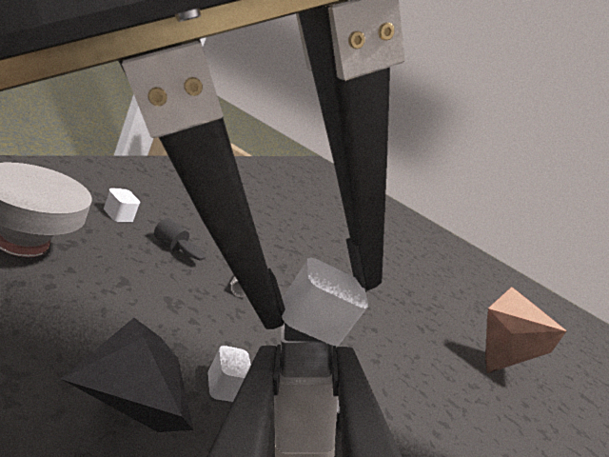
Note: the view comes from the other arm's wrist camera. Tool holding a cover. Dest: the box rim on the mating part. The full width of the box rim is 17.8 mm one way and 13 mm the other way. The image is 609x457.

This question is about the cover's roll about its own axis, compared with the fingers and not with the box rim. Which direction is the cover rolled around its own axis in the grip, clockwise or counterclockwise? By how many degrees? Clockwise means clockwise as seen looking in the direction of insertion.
Clockwise, 24°
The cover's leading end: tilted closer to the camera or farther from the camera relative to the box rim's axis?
Closer
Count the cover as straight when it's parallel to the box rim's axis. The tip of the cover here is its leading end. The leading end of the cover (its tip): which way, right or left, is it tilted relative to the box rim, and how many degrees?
Left, 29°
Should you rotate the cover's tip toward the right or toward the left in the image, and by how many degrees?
Toward the right, 29°
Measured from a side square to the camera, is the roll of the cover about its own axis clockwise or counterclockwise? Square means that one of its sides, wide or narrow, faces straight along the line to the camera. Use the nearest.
Counterclockwise
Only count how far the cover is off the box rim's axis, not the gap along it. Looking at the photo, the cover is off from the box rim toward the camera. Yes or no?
Yes
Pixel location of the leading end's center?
x=310, y=320
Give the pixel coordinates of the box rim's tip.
x=306, y=329
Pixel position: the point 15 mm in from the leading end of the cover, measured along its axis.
x=333, y=287
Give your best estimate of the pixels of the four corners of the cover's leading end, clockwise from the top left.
x=282, y=292, x=336, y=316, x=341, y=349, x=281, y=323
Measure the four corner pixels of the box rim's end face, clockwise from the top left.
x=281, y=317, x=331, y=317, x=333, y=342, x=280, y=342
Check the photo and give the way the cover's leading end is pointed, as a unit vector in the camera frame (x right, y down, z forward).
[-0.49, 0.78, 0.38]
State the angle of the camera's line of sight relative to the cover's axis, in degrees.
59°
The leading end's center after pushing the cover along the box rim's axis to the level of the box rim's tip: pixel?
x=310, y=332
